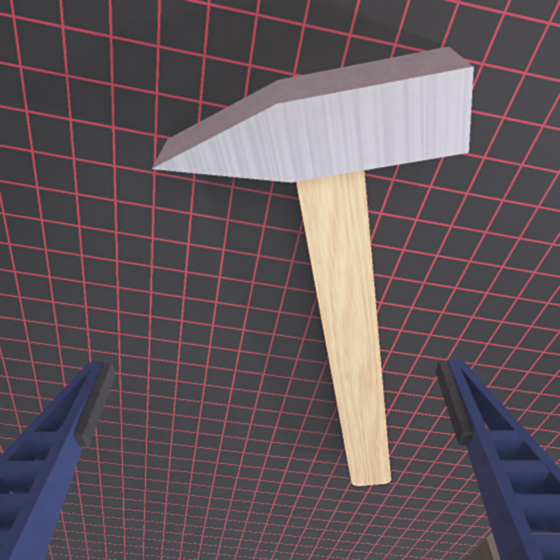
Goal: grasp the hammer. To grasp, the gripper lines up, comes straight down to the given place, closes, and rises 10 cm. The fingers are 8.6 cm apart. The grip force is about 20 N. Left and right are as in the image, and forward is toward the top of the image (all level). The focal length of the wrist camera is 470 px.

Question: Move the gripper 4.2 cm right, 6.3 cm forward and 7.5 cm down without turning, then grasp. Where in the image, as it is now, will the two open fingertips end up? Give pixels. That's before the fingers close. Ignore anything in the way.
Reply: (276, 52) and (555, 45)

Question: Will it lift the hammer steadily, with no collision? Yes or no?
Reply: No
